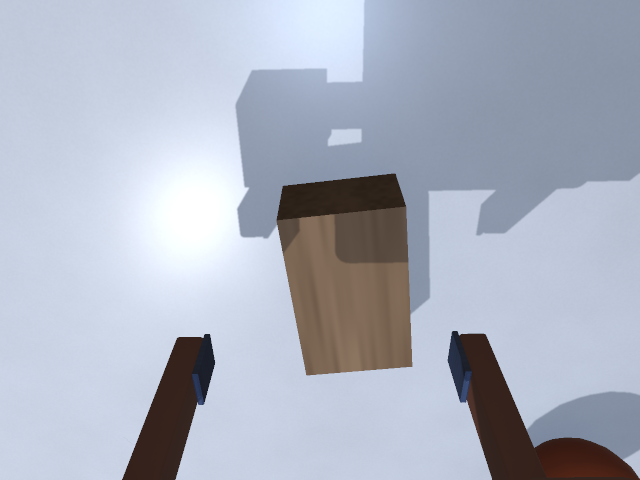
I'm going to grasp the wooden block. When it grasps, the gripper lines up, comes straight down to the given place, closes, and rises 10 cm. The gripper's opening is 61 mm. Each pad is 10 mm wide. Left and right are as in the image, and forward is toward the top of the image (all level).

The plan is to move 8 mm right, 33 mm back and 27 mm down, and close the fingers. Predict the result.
The fingers miss it, and close on air.

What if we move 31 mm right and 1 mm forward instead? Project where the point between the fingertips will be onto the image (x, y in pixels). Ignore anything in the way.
(450, 344)

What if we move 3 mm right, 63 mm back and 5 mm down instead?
(336, 479)

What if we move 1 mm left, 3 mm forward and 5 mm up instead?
(328, 351)

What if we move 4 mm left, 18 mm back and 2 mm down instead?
(316, 390)

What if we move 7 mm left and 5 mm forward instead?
(303, 333)

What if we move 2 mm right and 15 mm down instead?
(338, 311)
